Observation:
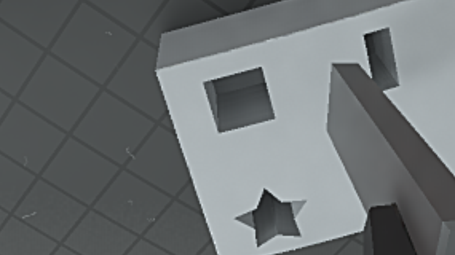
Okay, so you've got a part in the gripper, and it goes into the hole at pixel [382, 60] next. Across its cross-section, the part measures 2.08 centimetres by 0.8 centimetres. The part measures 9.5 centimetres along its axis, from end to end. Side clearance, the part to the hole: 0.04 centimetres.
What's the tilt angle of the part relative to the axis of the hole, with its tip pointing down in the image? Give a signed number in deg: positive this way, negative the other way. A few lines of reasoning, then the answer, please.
Tip at [341, 96]
50 mm back along its center line: [386, 165]
If it were straight, that would be at [385, 187]
The difference has a component of 22.0 px up in the image
At about 3.82 px/mm, that's 22.0 / 3.82 = 5.8 mm
Its tail end leans asin(5.8 / 50) = 7° that way, so its tip points down in the image
Answer: +7
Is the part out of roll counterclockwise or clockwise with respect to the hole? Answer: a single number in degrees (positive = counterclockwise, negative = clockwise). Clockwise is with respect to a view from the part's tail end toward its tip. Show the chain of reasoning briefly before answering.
Across its tip, its midline runs from [331, 96] to [351, 95]
Matched to the hole, that would run from [331, 98] to [350, 93]
So it's rolled about 17° clockwise
Answer: -17
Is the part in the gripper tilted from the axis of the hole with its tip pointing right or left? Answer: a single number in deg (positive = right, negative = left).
+1
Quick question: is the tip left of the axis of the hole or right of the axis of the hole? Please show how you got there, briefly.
Tip at [341, 96], hole at [382, 60]
Gap along the axis ≈ 17.5 mm
Pushed straight in, it lands at [330, 73]
Its miss has a component of 50.6 px left
Scale that way ≈ 2.97 px/mm
Offset = 50.6 / 2.97 = 17.0 mm
Answer: Left
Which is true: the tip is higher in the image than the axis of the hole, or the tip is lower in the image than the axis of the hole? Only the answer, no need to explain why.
Lower
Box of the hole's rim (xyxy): [363, 26, 399, 93]
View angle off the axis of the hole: 27°
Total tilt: 7°
